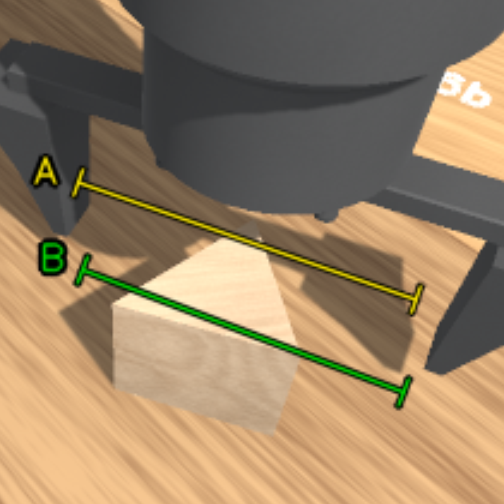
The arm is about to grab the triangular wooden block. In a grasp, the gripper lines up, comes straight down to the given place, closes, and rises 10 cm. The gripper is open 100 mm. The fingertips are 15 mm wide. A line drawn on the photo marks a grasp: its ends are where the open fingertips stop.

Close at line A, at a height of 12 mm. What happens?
The fingers miss it, and close on air.
